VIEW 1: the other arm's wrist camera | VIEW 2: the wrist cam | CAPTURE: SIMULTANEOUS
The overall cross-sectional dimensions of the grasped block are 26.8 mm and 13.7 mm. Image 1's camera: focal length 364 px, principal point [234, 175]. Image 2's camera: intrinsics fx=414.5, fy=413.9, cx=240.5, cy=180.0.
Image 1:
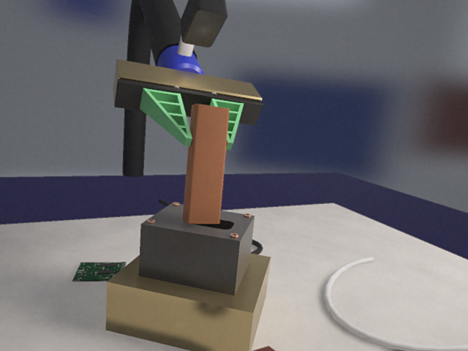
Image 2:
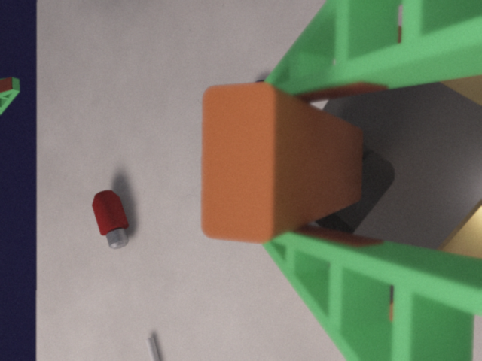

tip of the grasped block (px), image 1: [200, 221]
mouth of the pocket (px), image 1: [211, 222]
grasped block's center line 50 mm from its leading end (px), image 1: [206, 156]
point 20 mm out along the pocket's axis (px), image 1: [213, 198]
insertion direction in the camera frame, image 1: [-0.09, 0.97, 0.21]
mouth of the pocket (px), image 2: [348, 191]
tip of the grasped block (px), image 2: [342, 164]
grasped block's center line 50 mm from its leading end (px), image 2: [301, 164]
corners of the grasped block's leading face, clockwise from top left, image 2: [324, 127], [363, 127], [361, 202], [323, 200]
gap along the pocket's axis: 2 mm
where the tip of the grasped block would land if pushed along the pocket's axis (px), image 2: [344, 165]
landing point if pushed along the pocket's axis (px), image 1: [200, 224]

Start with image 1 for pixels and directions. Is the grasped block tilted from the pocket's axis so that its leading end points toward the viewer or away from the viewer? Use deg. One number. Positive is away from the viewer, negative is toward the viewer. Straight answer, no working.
-9

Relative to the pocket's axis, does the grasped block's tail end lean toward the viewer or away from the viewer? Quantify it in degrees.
away, 9°

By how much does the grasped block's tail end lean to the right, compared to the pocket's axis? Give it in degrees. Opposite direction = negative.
0

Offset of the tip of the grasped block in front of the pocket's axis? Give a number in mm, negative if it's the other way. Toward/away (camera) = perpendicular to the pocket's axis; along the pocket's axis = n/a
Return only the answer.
5

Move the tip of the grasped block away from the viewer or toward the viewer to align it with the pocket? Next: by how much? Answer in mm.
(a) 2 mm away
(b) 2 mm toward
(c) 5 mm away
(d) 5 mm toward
c

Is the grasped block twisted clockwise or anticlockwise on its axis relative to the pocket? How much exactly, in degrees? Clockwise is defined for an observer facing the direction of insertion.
anticlockwise, 35°

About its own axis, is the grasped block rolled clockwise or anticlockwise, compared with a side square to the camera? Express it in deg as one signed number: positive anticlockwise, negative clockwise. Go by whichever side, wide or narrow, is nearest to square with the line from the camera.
19

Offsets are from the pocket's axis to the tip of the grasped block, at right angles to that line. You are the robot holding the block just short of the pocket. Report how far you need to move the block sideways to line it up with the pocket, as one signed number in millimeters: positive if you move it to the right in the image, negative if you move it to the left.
+8 mm

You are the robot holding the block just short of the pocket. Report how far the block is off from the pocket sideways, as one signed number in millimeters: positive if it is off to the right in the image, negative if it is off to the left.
-8 mm

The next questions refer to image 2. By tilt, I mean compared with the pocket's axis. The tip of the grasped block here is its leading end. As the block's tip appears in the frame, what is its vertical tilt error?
Tip tilted up

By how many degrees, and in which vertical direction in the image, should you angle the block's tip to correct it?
3° down
